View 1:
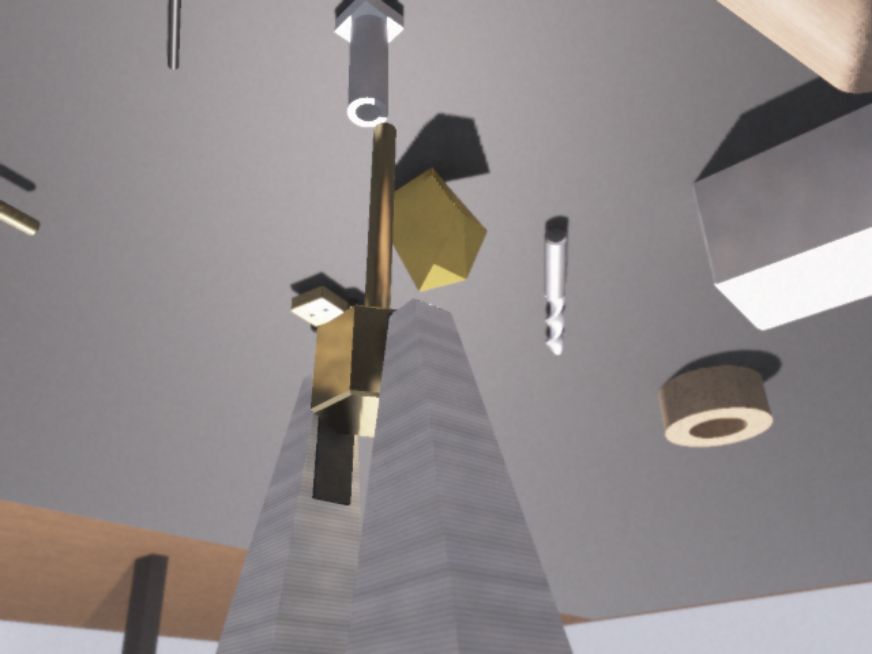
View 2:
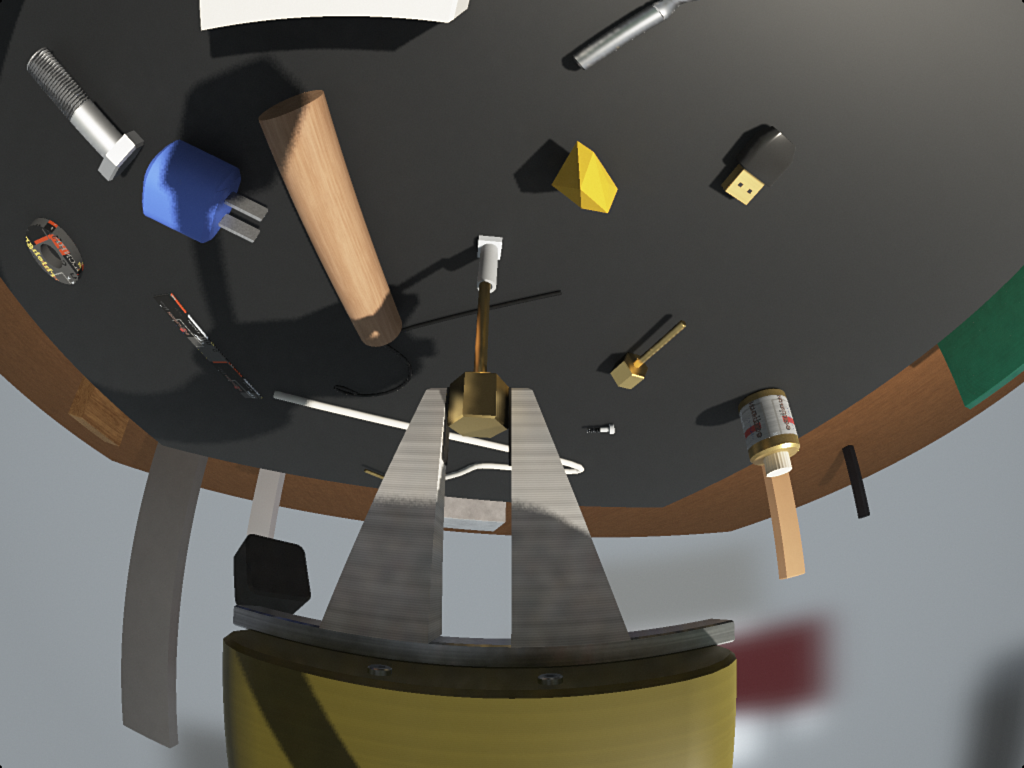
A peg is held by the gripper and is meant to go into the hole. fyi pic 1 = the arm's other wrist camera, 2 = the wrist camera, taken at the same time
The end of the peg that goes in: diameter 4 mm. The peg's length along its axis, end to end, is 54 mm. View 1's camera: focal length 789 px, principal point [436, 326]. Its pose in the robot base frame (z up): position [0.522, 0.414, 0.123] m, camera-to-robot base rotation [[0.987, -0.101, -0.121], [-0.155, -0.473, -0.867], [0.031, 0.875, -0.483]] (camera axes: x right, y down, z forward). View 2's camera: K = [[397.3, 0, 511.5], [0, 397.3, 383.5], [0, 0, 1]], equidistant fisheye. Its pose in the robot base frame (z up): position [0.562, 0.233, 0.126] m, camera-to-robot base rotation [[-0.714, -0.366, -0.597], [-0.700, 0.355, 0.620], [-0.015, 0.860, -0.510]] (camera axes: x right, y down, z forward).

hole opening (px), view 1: [368, 112]
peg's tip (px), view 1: [384, 128]
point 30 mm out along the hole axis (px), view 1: [365, 255]
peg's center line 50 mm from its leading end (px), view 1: [374, 389]
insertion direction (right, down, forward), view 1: [-0.03, -0.87, 0.48]
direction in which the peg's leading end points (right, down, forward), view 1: [0.00, -0.87, 0.49]
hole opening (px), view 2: [486, 286]
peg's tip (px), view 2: [484, 284]
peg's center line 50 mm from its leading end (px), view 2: [478, 413]
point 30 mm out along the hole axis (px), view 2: [481, 353]
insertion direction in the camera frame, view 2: [0.02, -0.86, 0.51]
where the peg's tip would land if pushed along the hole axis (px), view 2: [485, 280]
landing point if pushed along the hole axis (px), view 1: [384, 119]
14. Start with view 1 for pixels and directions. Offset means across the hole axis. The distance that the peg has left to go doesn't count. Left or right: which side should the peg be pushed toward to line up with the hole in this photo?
left
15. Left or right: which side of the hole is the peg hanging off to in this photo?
right
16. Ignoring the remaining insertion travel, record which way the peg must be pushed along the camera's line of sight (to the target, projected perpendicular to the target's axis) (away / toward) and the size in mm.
Toward, 1.6 mm
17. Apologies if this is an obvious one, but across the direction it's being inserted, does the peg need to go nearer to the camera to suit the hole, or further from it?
nearer
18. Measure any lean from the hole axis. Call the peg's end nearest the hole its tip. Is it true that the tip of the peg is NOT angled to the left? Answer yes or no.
yes
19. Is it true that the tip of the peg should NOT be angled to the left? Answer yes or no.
no
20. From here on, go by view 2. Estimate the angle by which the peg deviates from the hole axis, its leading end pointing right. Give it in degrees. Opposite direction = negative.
-1
